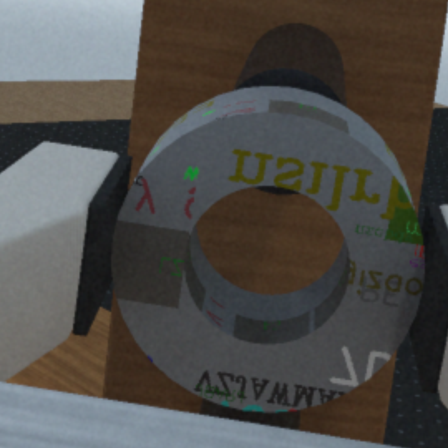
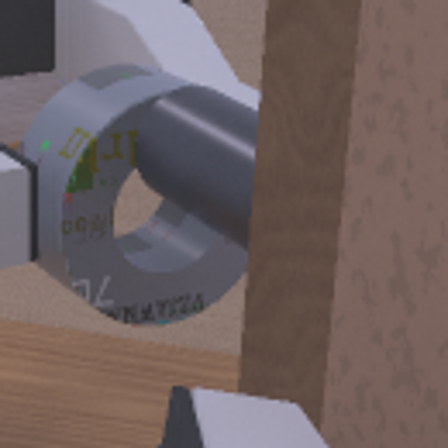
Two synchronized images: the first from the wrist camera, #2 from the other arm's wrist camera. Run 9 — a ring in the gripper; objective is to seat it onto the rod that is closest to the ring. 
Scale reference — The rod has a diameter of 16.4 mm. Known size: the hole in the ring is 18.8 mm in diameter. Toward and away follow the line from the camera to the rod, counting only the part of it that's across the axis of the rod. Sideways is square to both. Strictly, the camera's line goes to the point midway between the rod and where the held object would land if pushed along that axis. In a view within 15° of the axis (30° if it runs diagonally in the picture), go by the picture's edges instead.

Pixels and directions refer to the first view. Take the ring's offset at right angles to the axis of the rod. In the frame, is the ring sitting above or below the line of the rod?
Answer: Below
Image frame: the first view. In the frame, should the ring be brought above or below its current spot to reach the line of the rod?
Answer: Above
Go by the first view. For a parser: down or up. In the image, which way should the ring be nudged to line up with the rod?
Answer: up
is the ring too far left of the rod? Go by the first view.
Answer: yes
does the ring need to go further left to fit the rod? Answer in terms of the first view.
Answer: no
